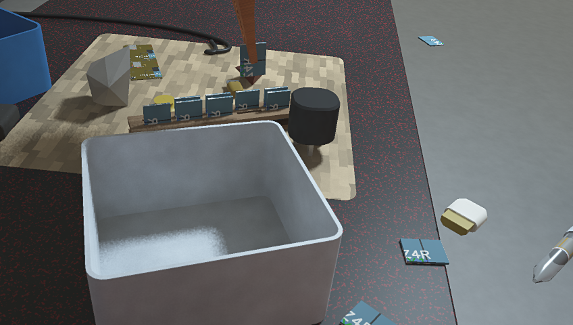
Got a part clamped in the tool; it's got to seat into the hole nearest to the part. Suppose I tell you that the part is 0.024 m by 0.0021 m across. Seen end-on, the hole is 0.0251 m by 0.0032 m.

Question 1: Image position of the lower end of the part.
[252, 75]

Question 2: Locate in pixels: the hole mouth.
[249, 111]

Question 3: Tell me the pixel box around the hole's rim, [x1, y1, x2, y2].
[236, 109, 262, 114]

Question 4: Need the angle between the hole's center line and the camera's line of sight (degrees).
60 degrees

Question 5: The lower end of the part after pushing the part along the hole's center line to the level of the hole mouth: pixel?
[250, 111]

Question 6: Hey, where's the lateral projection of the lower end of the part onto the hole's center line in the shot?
[251, 75]
